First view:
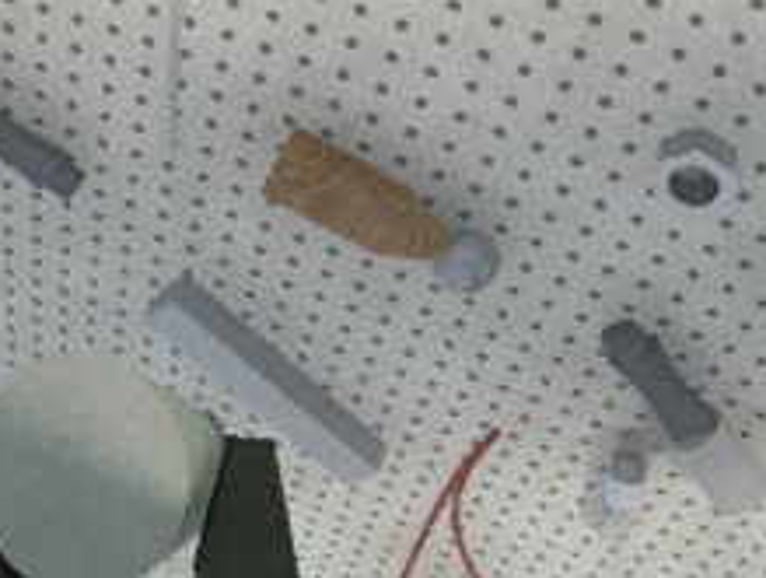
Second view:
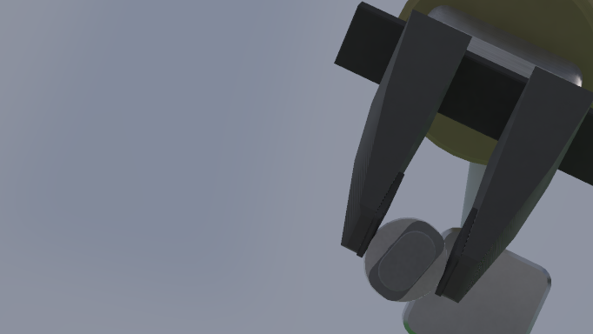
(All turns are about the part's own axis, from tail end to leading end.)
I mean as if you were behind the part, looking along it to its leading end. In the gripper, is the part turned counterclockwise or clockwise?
Counterclockwise
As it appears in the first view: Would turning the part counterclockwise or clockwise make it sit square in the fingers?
Clockwise
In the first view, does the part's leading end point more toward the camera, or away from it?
Away
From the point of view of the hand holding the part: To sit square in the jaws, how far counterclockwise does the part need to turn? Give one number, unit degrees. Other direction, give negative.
-15
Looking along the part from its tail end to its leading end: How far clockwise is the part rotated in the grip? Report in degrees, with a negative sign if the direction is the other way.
-15
